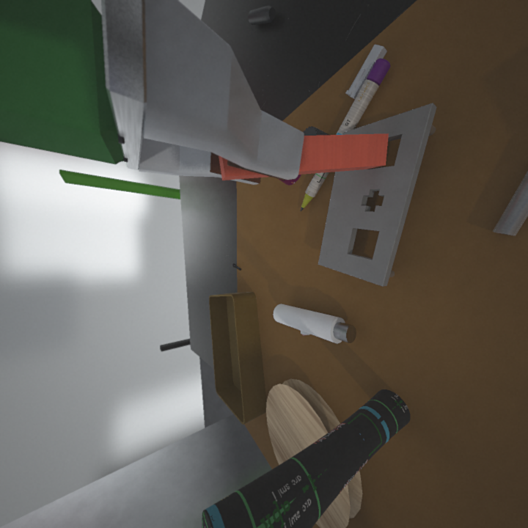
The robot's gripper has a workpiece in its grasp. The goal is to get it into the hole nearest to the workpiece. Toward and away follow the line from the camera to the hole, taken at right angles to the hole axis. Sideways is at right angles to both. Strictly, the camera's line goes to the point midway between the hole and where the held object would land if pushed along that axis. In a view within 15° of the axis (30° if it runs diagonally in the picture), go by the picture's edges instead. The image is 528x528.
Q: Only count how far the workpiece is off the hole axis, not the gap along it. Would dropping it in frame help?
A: No

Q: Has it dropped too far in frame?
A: Yes

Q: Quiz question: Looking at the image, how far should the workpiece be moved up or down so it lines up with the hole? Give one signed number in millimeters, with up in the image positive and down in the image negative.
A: +1.7 mm

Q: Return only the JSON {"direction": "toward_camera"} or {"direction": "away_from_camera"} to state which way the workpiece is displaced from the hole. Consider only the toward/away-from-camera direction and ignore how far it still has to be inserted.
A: {"direction": "away_from_camera"}

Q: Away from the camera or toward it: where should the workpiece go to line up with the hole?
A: Toward it

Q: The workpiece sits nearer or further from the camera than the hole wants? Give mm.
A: Further, 1.6 mm.

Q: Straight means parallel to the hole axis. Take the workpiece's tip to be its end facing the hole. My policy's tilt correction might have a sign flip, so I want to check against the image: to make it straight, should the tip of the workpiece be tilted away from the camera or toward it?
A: The tip should be tilted away from the camera.

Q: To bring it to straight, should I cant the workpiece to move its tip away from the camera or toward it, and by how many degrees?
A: Tip away from the camera, 7°

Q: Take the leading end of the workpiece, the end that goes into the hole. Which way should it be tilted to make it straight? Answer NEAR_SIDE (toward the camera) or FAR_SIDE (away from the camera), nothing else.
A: FAR_SIDE

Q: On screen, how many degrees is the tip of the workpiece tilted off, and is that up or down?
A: 20°, up
